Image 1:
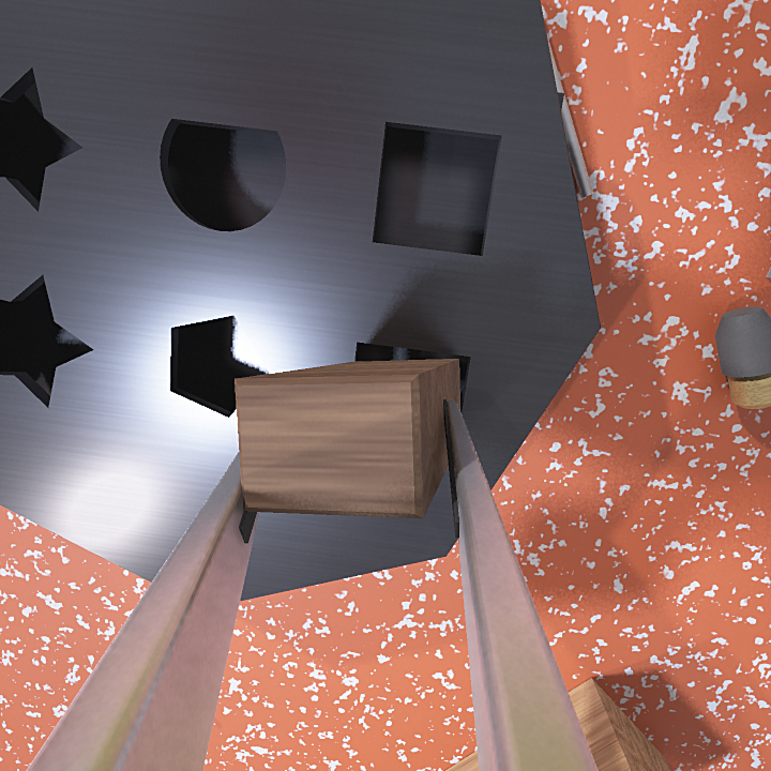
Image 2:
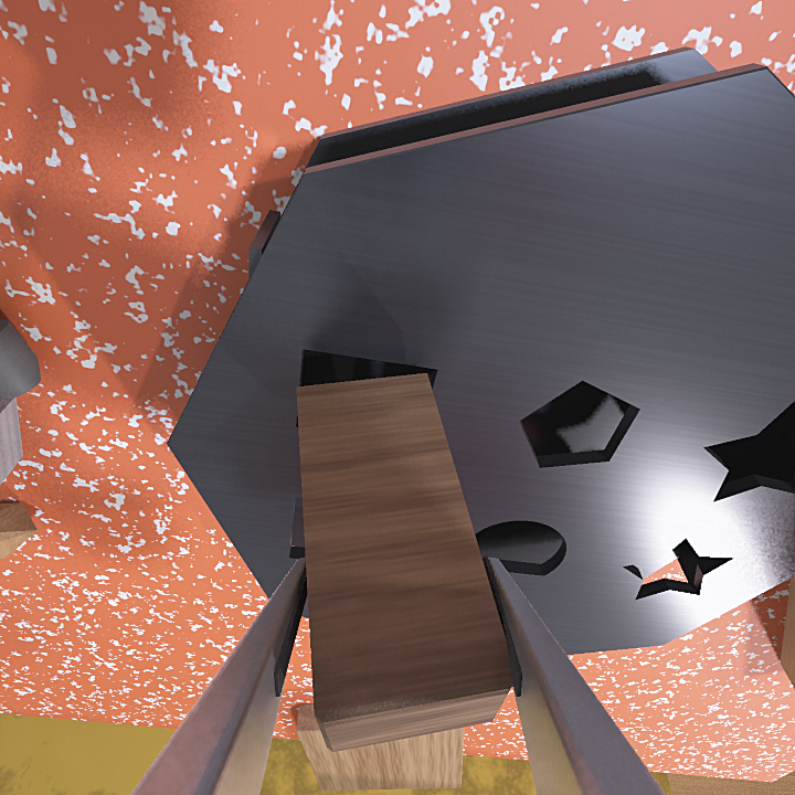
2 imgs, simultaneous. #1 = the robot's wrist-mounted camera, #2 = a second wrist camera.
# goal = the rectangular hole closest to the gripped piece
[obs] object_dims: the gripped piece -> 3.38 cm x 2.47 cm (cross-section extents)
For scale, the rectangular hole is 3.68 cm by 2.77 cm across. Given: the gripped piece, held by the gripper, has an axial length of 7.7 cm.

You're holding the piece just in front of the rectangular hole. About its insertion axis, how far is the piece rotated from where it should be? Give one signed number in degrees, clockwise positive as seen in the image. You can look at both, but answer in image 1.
-10°

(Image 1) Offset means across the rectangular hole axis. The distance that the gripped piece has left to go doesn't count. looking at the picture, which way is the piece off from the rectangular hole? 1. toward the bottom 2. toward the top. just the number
1

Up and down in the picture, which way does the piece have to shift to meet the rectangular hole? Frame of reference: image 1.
Up

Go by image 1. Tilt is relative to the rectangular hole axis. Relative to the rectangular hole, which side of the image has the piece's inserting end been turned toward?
Right

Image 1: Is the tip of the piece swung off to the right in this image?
Yes.

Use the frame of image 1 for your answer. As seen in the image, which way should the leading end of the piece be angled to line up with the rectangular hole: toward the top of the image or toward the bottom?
top

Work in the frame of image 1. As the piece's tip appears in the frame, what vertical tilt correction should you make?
Tip tilted up

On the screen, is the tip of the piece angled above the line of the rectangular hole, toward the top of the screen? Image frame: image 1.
No
